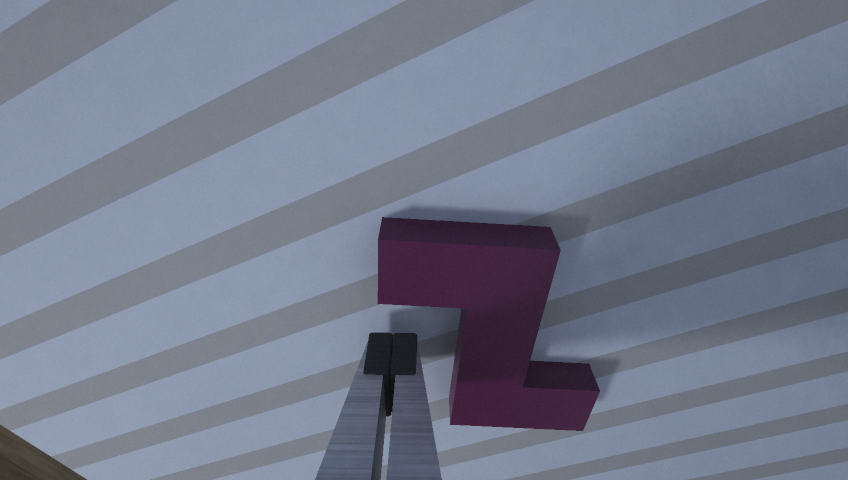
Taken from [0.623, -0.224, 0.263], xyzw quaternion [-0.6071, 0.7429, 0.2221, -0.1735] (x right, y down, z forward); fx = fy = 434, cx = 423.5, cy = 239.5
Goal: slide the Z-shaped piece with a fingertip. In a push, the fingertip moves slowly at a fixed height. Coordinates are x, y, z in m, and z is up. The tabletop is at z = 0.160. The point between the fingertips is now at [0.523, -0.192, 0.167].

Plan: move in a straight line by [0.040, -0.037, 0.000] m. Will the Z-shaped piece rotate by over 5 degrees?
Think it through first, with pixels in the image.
The push goes from [394, 354] to [497, 229].
In the image, it goes mostly up.
The center of mass is at [494, 336].
The push's line passes left of the center of mass.
Pushing up, left of the center of mass, turns it clockwise.
Answer: Yes

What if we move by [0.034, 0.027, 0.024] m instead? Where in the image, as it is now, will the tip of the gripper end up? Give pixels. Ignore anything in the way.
[242, 347]

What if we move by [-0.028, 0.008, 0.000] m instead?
[389, 411]

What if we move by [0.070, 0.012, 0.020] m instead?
[241, 195]

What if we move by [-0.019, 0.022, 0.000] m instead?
[346, 400]
